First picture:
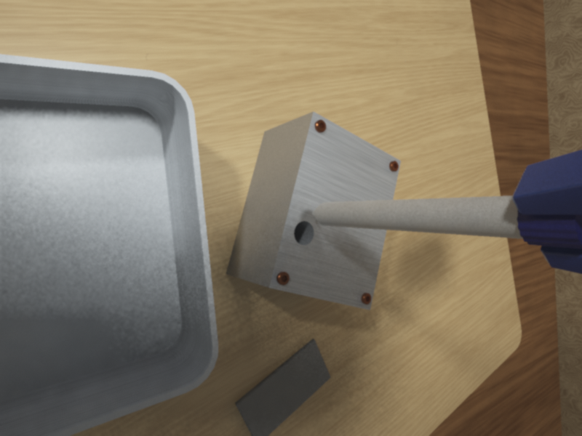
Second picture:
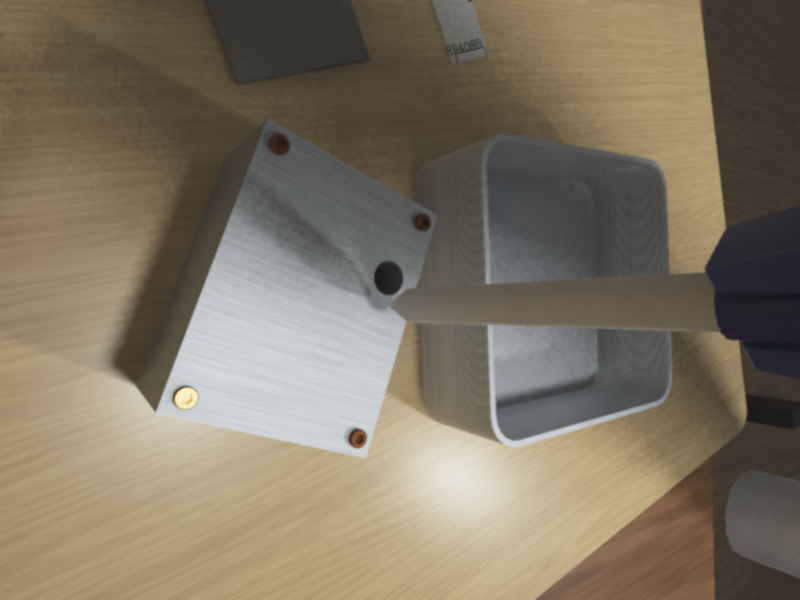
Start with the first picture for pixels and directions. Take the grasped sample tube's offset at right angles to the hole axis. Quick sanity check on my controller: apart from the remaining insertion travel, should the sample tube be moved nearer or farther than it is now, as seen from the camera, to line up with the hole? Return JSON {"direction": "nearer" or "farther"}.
{"direction": "nearer"}
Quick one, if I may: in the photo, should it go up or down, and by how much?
Down, 9.1 mm
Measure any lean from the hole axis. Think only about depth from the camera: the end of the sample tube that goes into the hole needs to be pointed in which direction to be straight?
Toward the camera
